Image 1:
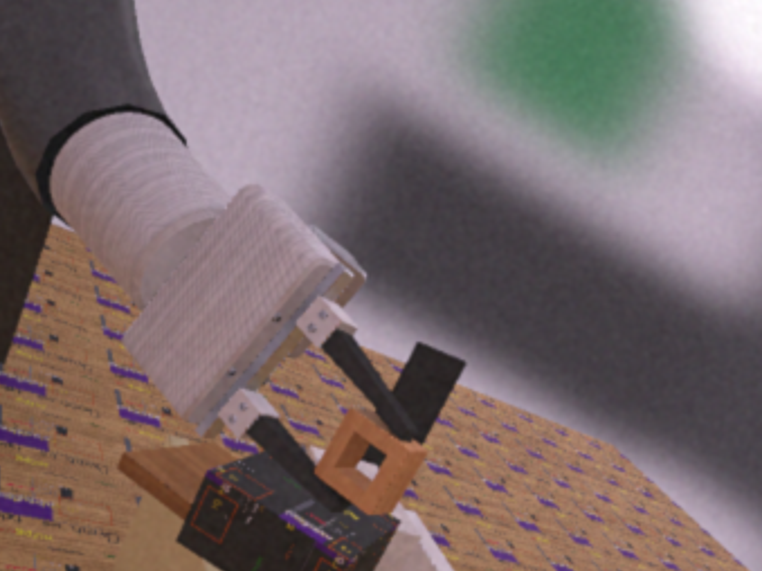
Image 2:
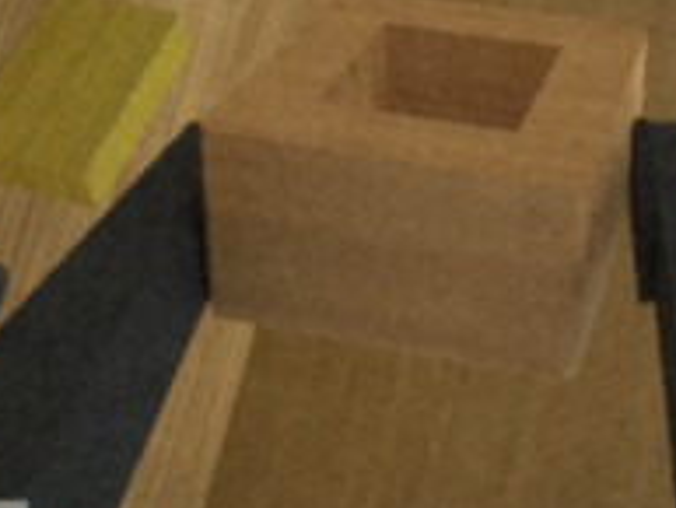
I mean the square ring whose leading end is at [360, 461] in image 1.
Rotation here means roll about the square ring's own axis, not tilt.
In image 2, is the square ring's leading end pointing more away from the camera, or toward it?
Away
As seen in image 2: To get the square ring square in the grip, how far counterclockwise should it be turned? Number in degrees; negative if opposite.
12
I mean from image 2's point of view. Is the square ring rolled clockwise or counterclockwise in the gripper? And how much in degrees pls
Clockwise, 12 degrees
